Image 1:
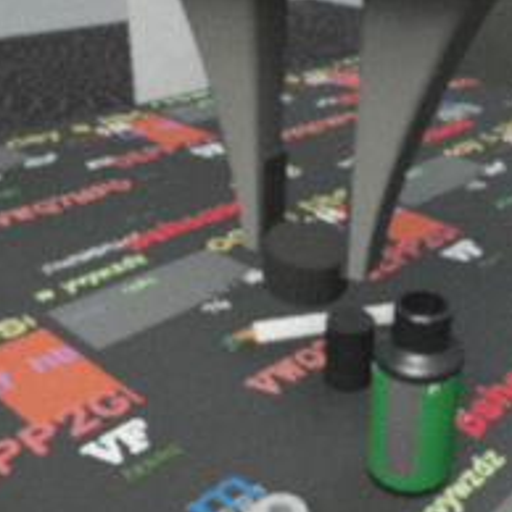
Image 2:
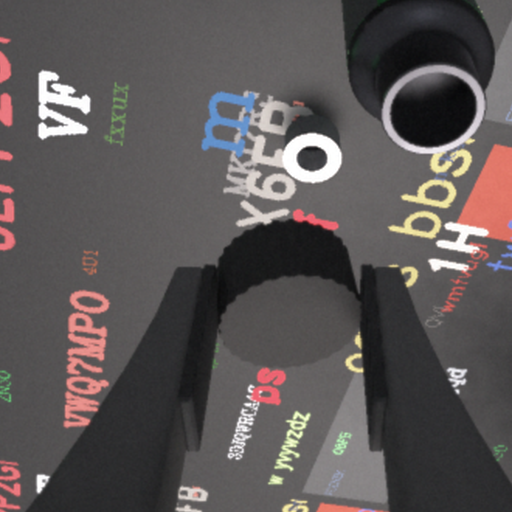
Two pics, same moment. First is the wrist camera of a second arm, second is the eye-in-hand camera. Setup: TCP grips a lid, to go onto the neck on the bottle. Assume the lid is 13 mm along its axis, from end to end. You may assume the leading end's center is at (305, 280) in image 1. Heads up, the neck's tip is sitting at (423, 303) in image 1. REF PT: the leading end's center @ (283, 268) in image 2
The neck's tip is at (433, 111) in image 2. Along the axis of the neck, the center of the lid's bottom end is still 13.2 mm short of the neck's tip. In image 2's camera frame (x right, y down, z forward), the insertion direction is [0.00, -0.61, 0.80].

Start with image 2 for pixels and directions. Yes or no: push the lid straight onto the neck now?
No. Swing the lid's rear end 8 deg to the left and 5 deg nearer to the camera, pivoting on its leading end. Move the lid 30.0 mm to the right and 23.6 mm nearer to the camera. Then push it straight on.
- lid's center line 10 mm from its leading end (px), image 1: (308, 252)
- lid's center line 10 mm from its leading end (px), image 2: (289, 309)
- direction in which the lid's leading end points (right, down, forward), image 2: [-0.14, -0.65, 0.75]
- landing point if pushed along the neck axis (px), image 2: (285, 224)
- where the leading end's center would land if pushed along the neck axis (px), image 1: (304, 318)
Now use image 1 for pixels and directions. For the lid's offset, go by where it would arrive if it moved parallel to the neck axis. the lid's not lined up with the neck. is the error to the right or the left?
to the left
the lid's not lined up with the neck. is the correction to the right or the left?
to the right
